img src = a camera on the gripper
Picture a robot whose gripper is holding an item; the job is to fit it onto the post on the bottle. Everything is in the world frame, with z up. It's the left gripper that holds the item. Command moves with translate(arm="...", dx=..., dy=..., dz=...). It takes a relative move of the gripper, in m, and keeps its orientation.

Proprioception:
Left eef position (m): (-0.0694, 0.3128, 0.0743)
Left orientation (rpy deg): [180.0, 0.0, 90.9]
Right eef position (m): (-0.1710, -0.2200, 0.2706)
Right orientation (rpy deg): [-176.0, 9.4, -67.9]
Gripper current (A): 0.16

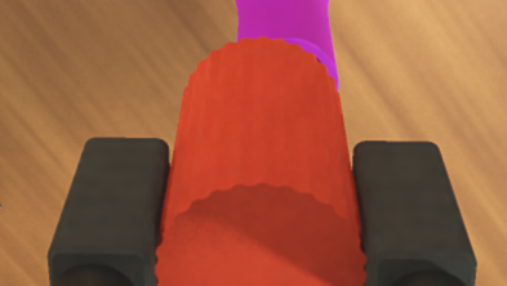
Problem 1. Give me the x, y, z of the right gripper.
(-0.1710, -0.2200, 0.2706)
